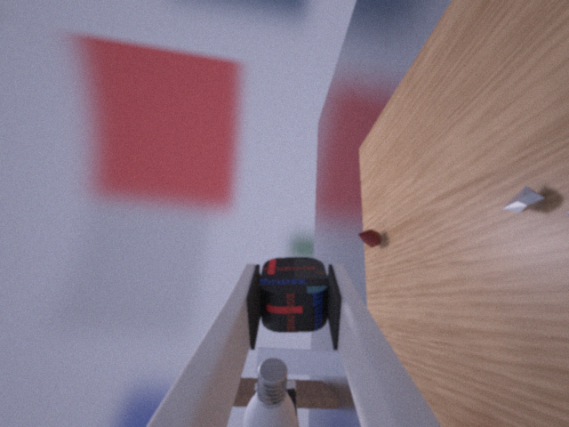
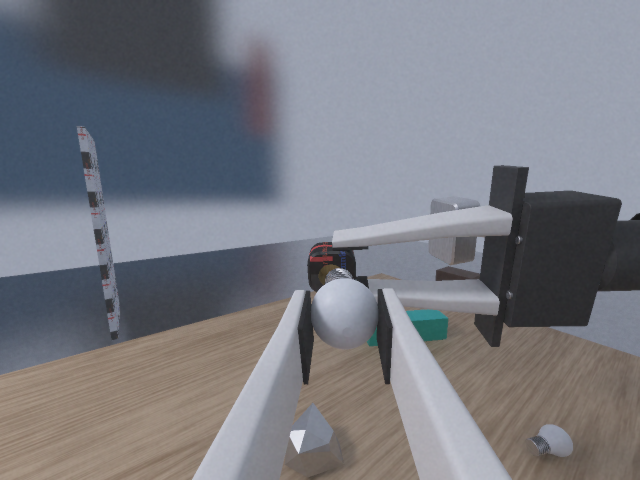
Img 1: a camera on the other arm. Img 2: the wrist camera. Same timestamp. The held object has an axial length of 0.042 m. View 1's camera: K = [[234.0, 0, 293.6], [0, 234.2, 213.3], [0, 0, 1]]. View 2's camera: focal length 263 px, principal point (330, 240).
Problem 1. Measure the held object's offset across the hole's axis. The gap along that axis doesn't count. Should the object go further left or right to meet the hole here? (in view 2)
left

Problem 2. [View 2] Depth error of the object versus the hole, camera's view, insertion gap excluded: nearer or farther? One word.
nearer

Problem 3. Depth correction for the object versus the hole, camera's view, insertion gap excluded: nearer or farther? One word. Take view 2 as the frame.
farther

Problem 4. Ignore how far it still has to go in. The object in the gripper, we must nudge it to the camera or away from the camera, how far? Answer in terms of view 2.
Away from the camera, 12 mm.

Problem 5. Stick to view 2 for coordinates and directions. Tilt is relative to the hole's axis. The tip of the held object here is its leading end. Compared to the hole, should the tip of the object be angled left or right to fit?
Right.

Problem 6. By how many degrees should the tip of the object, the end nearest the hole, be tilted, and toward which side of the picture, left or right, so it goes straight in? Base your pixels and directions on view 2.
2.6° to the right

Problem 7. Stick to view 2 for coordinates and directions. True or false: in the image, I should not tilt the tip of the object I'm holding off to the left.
True

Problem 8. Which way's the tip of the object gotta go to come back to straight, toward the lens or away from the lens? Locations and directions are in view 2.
Toward
